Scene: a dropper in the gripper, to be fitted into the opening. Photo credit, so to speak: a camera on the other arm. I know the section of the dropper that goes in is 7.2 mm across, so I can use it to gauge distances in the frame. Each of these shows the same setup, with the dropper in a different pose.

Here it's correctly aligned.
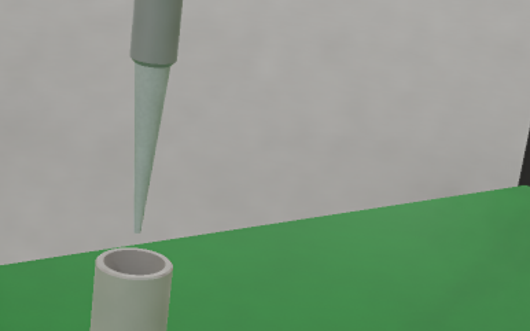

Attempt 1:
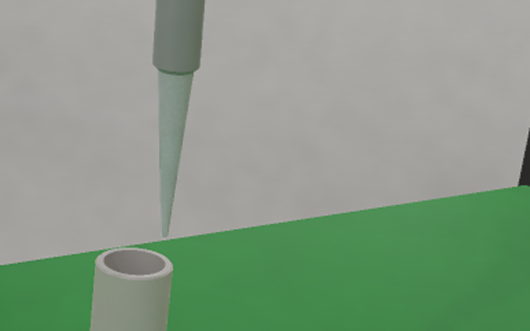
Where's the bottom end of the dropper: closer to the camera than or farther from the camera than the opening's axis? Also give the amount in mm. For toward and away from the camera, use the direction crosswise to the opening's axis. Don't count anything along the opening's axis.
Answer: closer, 0.6 mm

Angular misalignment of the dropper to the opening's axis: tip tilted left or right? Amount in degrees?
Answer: right, 2 degrees

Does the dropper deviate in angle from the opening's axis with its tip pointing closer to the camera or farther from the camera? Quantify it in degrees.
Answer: farther, 3 degrees
